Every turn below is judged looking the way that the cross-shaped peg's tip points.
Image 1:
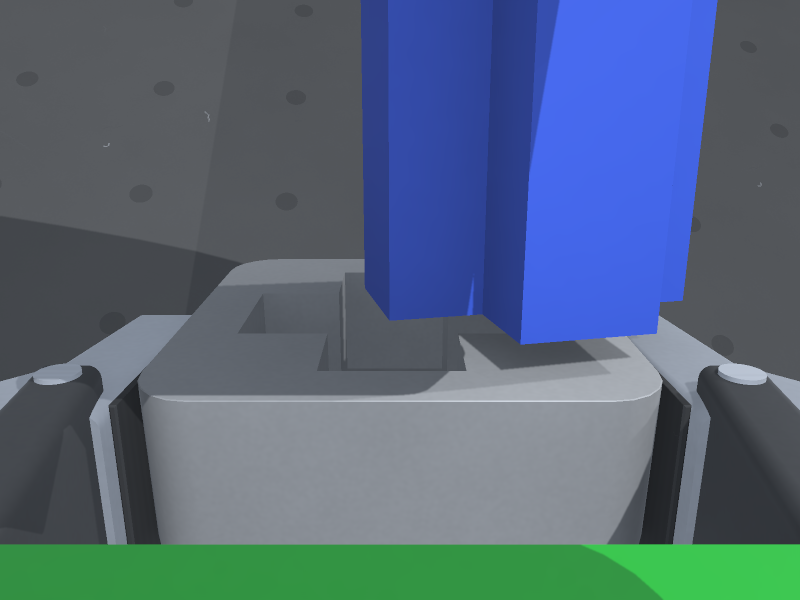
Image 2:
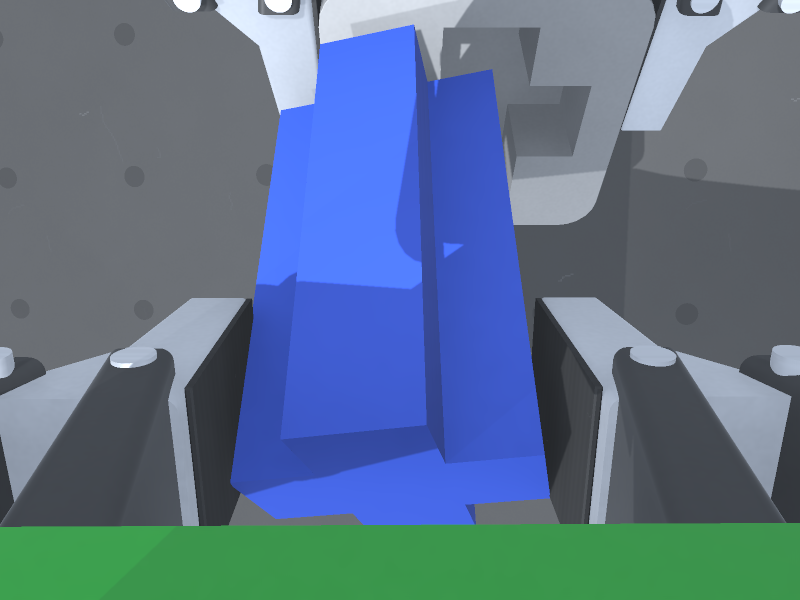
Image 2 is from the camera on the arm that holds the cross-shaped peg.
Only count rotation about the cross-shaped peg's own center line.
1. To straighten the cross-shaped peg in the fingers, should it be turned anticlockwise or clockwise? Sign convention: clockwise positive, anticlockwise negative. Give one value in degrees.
13.3
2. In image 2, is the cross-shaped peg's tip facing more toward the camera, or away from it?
Away
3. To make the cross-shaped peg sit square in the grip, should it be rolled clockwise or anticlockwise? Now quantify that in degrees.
13.3 degrees clockwise
